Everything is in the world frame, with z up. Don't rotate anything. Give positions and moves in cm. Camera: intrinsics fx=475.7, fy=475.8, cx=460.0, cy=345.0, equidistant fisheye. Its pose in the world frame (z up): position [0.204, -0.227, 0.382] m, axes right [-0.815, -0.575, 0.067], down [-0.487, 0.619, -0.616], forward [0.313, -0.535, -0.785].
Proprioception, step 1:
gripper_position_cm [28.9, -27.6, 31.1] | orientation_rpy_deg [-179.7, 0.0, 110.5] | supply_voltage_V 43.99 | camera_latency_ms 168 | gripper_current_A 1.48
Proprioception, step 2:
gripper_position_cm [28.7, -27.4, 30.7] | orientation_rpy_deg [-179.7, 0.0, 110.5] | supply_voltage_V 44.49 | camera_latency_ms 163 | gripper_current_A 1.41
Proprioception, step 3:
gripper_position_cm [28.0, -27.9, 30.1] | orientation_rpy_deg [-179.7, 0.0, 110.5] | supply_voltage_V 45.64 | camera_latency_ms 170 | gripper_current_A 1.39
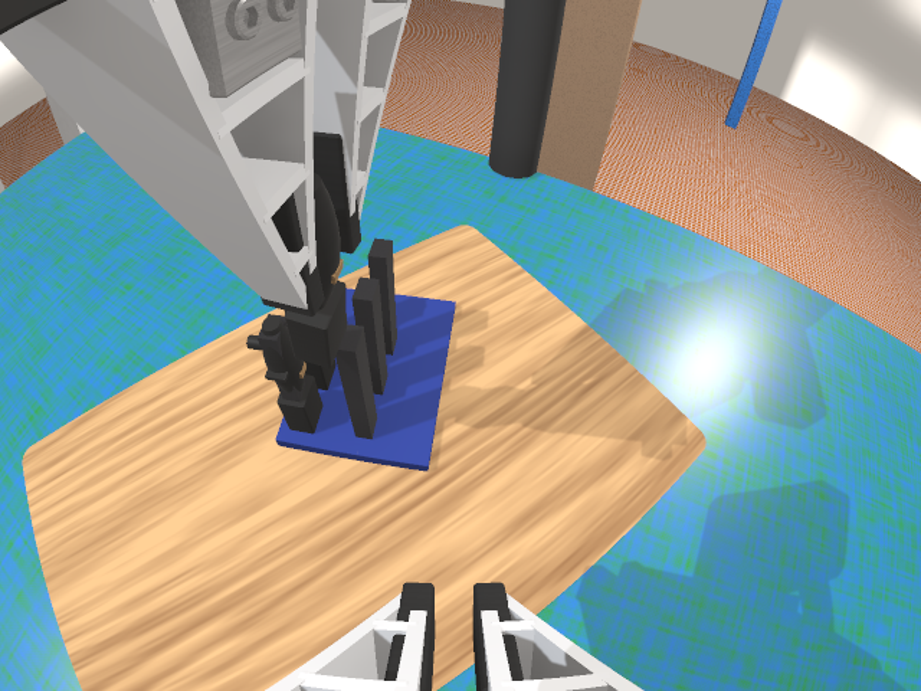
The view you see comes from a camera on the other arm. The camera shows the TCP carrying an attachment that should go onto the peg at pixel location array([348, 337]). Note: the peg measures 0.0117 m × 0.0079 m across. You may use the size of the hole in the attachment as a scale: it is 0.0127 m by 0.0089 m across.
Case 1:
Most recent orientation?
[-179.7, 0.0, 110.5]
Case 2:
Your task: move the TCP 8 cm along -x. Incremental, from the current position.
[-8.0, 0.0, 0.0]
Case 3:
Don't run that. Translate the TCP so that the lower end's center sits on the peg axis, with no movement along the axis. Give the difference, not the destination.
[0.0, -1.2, 0.0]
